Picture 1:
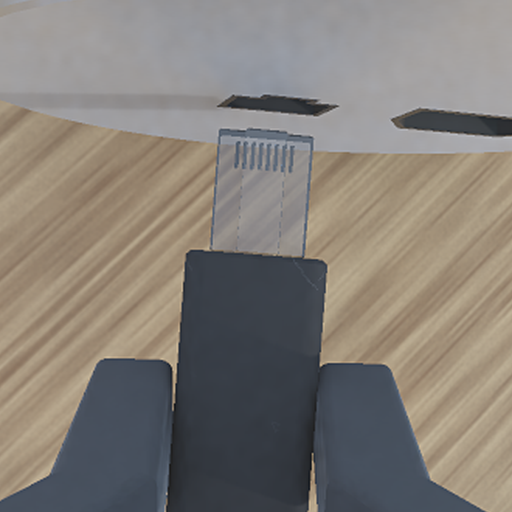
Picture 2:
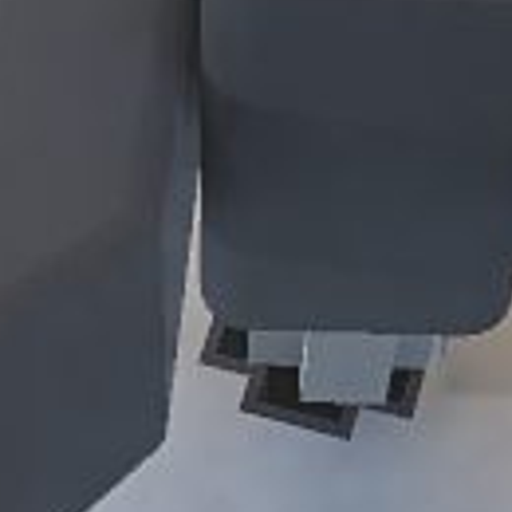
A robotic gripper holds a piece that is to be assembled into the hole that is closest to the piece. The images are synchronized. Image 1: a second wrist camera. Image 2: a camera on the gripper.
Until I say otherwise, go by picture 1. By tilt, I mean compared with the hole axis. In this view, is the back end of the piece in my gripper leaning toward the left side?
Yes

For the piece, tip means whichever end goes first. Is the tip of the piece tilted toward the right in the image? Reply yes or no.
yes

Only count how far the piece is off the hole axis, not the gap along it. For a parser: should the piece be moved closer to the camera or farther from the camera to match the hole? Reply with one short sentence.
It should be moved farther from the camera.

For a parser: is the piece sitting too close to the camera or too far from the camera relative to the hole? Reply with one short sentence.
It is too close to the camera.

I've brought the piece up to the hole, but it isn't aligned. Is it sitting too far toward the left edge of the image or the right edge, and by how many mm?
The left edge, 1.3 mm

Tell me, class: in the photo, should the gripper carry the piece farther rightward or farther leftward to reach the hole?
It should carry it farther rightward.

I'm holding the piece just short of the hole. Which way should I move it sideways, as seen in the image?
Right.
